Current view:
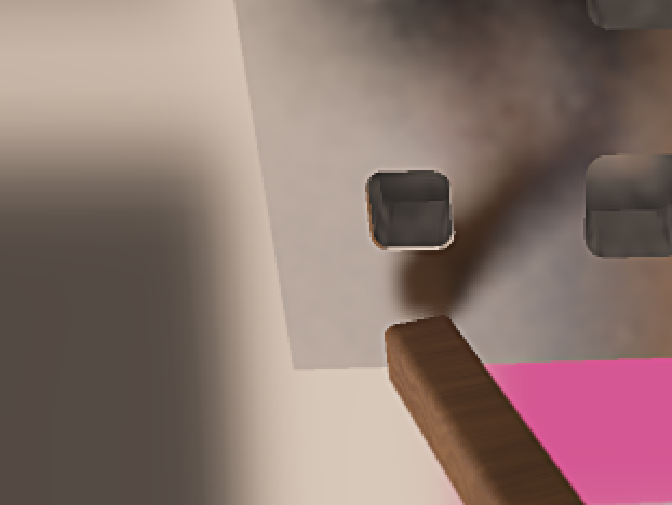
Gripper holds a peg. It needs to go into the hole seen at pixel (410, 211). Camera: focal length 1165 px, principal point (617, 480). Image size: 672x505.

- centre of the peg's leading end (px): (420, 349)
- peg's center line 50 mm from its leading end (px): (519, 500)
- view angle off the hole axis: 23 deg
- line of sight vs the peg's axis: 33 deg
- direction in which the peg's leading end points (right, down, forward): [-0.43, -0.54, 0.72]
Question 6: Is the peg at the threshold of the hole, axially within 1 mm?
no
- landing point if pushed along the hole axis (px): (422, 319)
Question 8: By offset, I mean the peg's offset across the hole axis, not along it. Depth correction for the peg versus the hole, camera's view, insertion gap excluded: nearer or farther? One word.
nearer
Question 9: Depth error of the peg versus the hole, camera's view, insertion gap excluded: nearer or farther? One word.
farther
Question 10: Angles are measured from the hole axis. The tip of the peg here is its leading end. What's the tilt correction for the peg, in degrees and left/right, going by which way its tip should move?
19° right
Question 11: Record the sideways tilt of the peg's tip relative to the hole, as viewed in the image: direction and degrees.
Left, 19°
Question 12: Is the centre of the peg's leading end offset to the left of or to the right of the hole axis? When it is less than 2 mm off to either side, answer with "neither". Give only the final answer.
right
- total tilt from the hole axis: 19 deg
